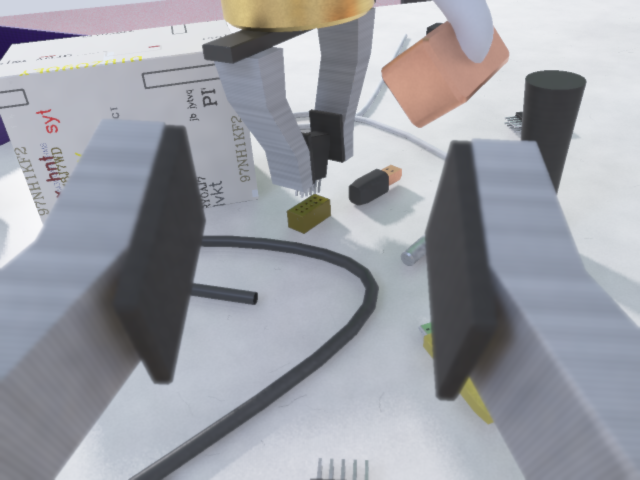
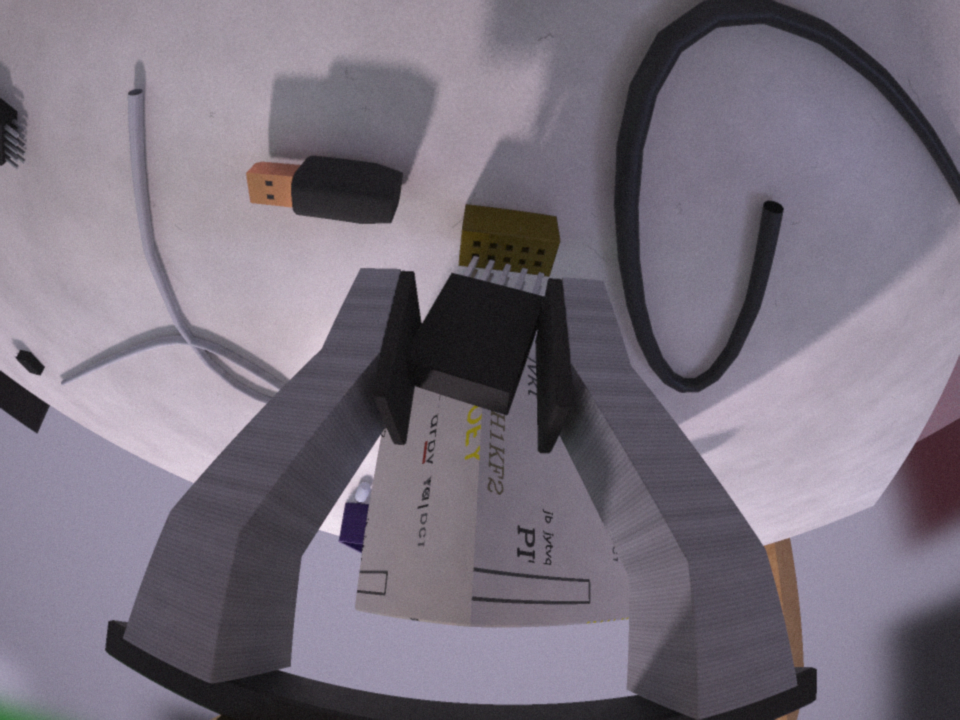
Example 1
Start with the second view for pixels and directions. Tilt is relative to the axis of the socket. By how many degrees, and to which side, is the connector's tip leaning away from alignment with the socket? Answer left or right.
16 degrees, right

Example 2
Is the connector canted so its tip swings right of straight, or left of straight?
Right

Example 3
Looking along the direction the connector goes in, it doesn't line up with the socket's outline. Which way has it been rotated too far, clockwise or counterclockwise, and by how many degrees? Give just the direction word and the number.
counterclockwise 5

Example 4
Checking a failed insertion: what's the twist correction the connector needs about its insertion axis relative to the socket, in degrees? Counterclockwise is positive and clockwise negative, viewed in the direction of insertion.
-5°
